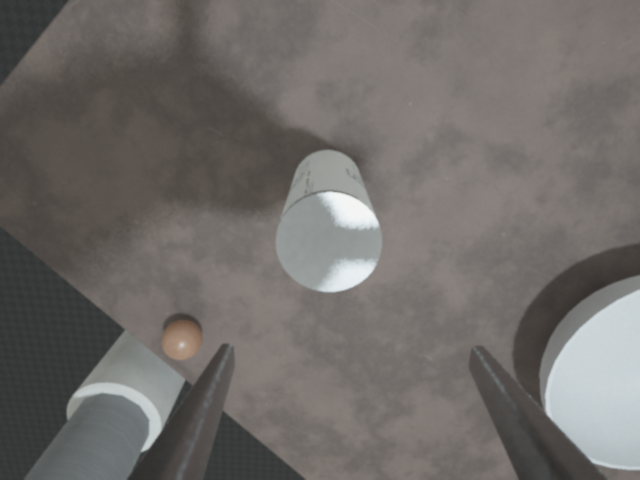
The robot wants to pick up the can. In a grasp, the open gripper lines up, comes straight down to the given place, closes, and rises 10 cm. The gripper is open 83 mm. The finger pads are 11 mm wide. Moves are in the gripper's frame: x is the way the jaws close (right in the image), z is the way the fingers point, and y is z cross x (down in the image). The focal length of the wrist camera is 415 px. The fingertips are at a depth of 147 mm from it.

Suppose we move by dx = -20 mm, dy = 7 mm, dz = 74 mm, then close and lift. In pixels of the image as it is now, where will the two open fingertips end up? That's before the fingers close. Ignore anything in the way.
(226, 279) and (384, 280)

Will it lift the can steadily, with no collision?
No.

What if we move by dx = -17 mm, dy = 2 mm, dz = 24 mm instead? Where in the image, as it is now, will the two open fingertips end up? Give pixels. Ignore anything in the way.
(204, 322) and (407, 323)

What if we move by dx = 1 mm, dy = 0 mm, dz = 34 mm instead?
(253, 306) and (447, 308)

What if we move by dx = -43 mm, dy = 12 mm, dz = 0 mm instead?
(118, 382) and (345, 384)

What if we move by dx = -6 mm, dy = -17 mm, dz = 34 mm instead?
(233, 270) and (433, 272)
